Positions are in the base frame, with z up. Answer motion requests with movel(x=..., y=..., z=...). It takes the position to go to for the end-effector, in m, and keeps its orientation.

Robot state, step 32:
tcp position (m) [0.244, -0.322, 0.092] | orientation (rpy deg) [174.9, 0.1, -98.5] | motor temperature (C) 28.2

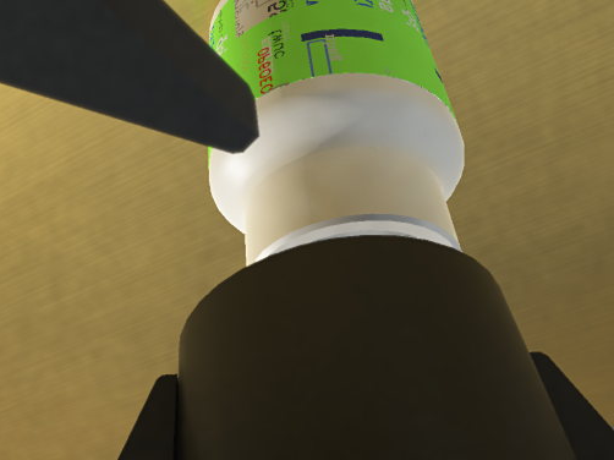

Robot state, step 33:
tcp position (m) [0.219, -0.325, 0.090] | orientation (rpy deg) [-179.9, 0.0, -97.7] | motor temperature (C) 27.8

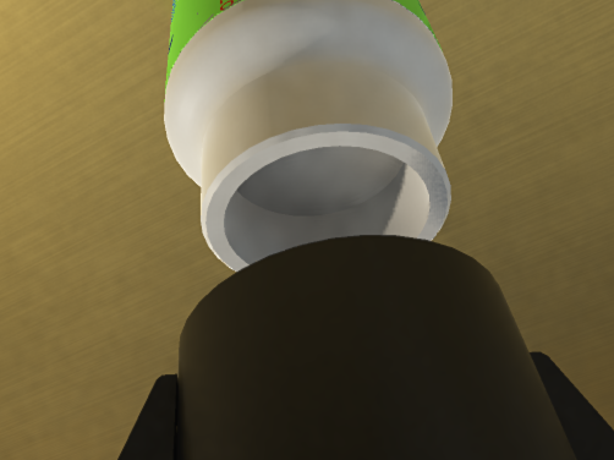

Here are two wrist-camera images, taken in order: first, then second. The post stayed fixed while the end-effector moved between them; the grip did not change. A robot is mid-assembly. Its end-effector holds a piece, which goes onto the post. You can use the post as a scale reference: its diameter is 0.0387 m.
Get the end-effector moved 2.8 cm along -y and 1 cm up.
movel(x=0.219, y=-0.353, z=0.100)

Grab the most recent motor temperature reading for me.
27.8 C

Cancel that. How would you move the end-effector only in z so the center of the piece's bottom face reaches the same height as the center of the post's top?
movel(x=0.219, y=-0.325, z=0.073)

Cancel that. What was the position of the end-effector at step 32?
[0.244, -0.322, 0.092]

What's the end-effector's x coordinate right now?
0.219
